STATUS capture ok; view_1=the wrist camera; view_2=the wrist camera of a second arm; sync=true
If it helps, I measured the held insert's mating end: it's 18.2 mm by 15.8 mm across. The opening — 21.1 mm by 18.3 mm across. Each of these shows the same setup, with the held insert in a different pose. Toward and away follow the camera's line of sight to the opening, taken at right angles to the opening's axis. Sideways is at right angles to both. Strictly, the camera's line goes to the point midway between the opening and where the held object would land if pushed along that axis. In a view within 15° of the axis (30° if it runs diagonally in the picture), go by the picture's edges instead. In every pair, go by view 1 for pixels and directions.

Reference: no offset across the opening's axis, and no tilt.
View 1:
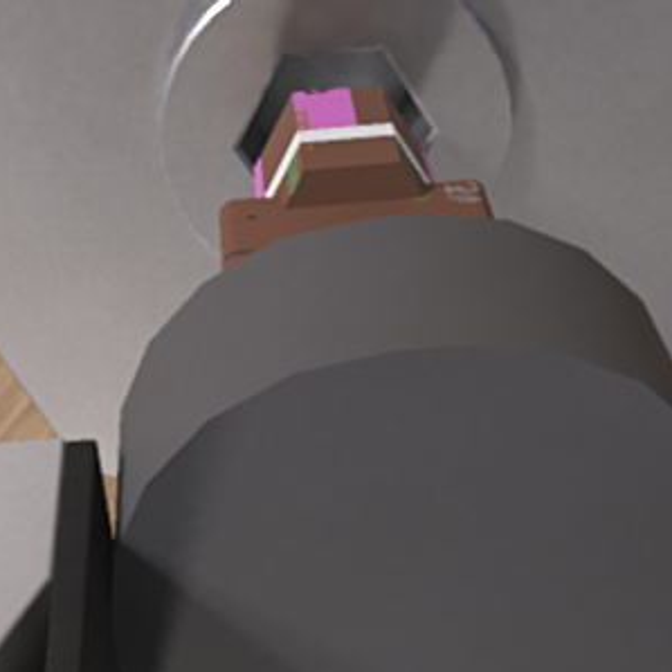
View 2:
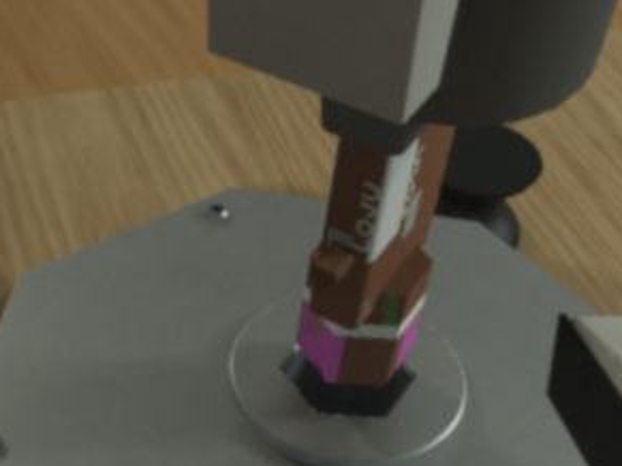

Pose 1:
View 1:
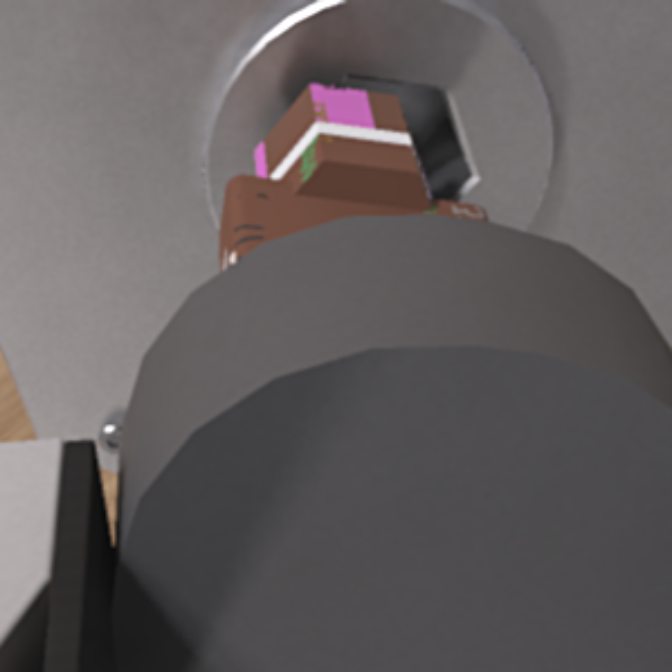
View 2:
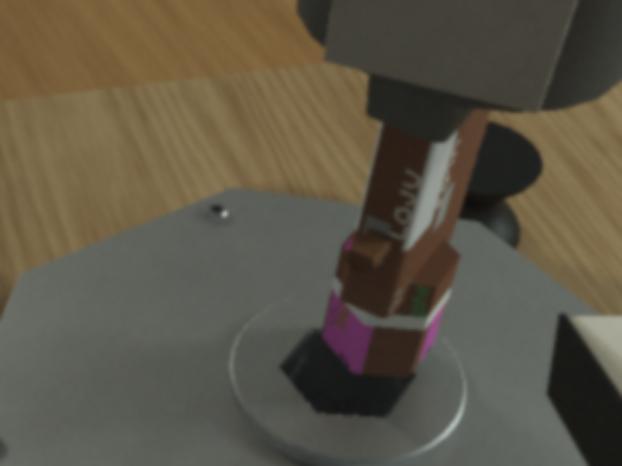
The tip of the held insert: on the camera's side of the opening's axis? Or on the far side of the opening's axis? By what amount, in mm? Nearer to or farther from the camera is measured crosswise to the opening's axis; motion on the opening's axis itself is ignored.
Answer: 4 mm to the camera's side
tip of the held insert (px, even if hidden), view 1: (339, 158)

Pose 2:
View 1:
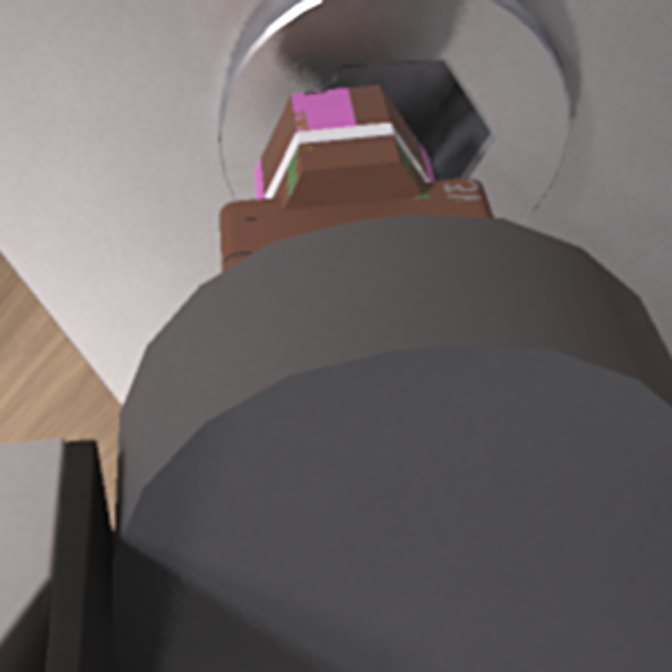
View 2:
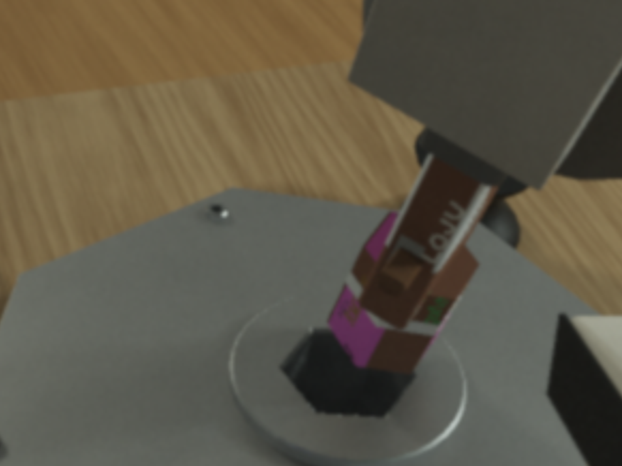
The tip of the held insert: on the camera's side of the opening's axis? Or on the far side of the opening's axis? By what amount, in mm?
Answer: 2 mm to the camera's side
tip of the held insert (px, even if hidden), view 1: (339, 158)

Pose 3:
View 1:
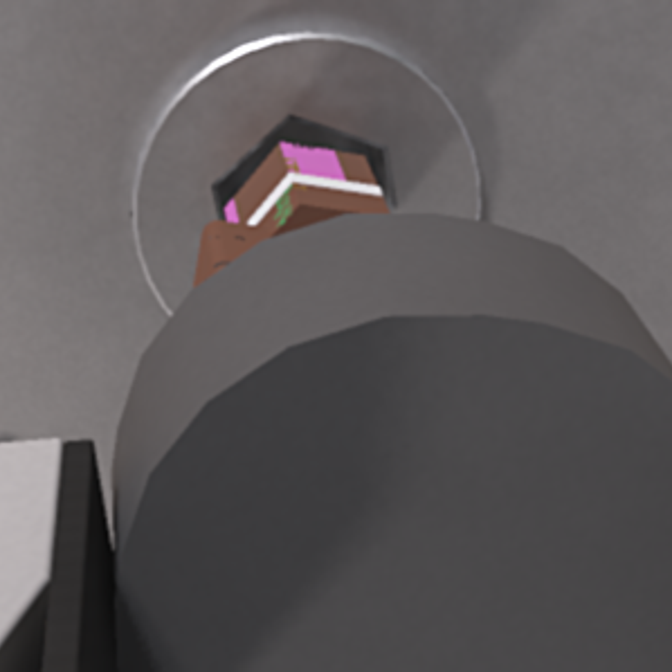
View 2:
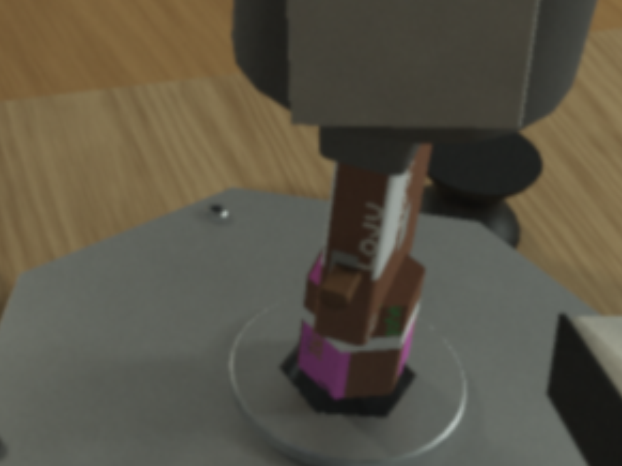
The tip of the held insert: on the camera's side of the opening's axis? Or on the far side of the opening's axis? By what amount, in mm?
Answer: 0 mm
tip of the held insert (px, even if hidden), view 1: (307, 217)

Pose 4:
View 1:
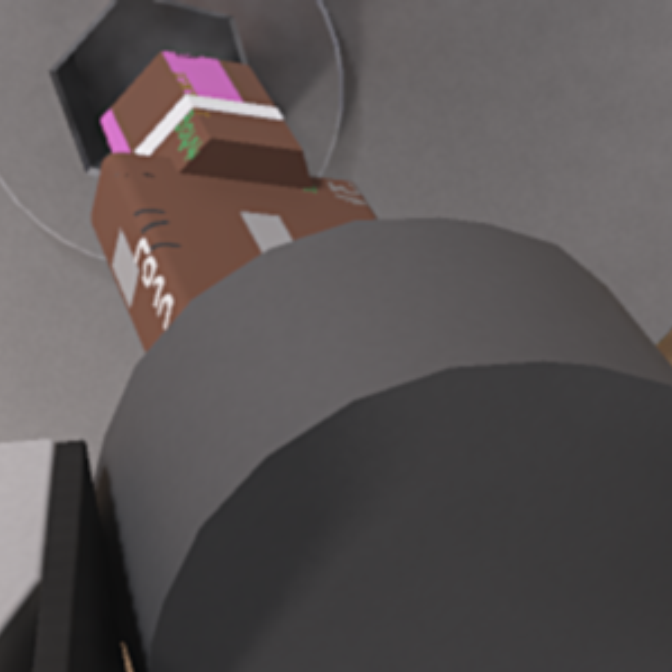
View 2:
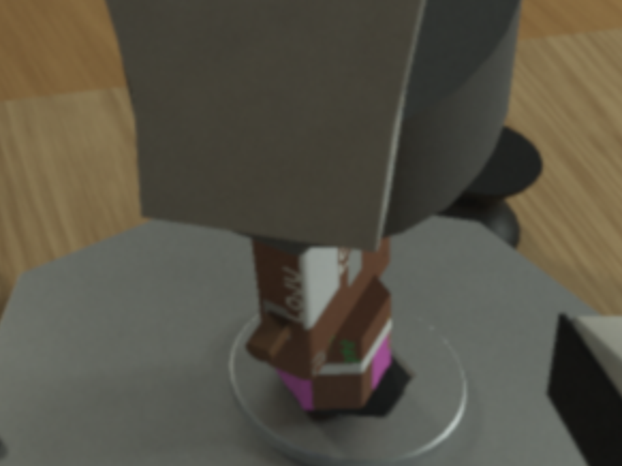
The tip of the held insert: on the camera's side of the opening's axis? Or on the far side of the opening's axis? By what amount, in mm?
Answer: 2 mm to the far side
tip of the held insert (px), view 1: (185, 128)

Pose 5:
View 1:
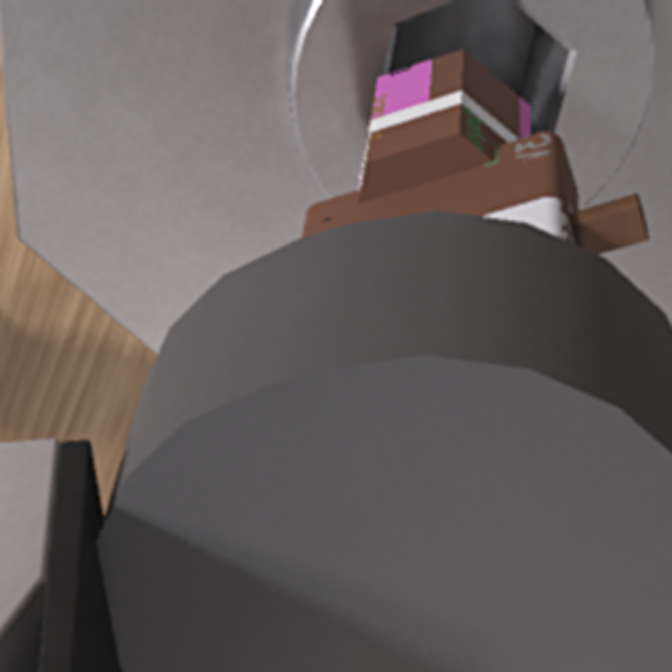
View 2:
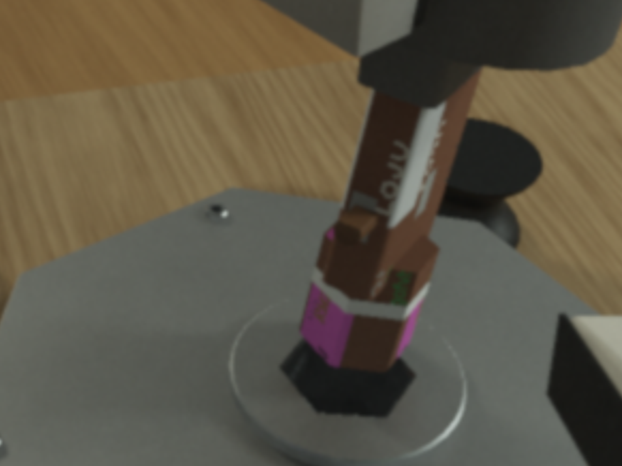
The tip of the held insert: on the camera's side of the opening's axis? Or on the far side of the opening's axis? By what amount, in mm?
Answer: 1 mm to the far side
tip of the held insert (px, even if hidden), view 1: (445, 129)
